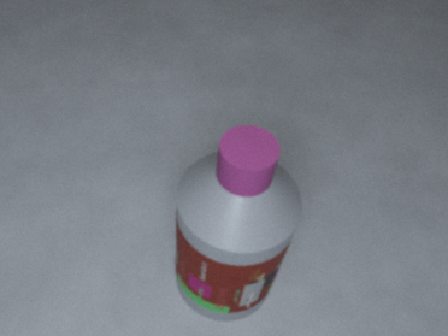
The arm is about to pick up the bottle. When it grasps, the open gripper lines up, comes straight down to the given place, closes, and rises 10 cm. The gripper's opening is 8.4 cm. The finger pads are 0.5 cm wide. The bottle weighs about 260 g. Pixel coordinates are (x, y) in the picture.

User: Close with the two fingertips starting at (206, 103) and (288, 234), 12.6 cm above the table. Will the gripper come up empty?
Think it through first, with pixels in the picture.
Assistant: Way in: clear.
The fingers overlap it by 0.7 cm from their tips.
Width at the pads: 2.7 cm
Once gripped, the pads press on it about 10° from head-on.
Weight: about 260 g
Center of mass: (231, 234), 0.3 cm horizontally from the middle of where it's gripped
The pads can hold that.
Answer: No.
